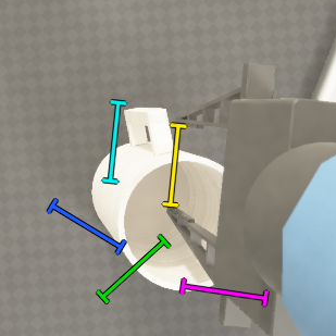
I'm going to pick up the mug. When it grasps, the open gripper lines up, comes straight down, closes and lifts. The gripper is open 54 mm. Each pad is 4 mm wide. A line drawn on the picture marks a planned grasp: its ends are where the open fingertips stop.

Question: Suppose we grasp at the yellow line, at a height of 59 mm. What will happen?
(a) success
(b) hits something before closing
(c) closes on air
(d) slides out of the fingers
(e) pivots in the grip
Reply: a
